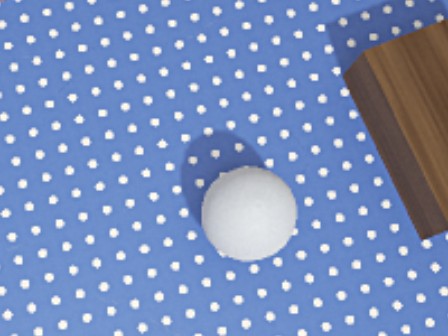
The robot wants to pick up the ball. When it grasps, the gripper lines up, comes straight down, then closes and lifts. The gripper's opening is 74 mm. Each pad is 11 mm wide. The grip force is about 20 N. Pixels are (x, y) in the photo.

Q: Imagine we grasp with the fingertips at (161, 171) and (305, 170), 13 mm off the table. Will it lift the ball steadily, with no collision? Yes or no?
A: No
